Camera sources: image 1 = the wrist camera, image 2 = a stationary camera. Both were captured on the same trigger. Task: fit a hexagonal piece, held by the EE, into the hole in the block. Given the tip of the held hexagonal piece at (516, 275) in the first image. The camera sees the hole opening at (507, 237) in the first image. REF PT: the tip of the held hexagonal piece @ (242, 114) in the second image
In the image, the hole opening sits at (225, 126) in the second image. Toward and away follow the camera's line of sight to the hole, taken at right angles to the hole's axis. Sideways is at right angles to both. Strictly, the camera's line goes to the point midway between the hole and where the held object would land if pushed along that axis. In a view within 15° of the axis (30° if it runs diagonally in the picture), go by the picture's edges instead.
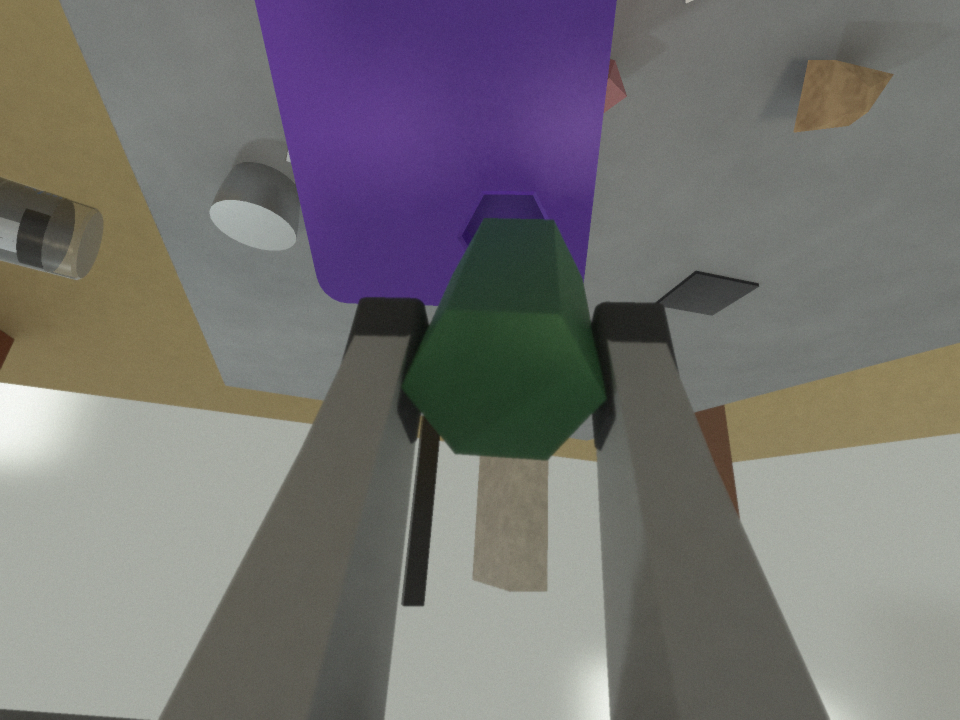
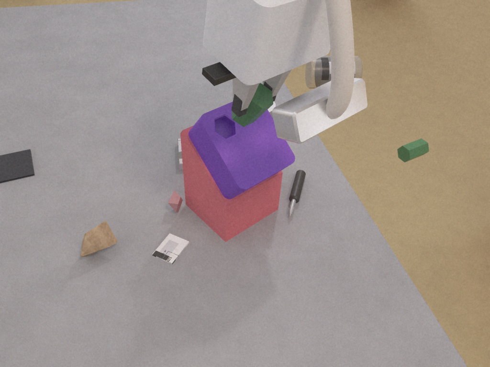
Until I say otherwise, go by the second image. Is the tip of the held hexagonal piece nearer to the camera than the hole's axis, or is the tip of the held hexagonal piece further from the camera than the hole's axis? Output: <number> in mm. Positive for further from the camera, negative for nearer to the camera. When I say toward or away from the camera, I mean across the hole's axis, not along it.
-4
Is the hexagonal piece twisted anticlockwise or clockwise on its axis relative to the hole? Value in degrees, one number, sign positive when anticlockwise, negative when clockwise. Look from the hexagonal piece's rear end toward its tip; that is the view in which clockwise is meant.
0
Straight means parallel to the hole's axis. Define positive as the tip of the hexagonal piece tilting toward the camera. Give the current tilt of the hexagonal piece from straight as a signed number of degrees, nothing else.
2
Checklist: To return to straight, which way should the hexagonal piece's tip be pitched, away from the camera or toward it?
The tip should be pitched 2° away from the camera.
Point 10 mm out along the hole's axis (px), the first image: (505, 250)
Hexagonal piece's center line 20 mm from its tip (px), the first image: (509, 329)
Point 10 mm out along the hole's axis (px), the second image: (230, 122)
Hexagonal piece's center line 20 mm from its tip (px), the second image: (253, 104)
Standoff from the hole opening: 37 mm
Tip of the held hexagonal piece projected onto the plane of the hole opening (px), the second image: (225, 131)
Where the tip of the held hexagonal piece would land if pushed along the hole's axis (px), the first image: (519, 220)
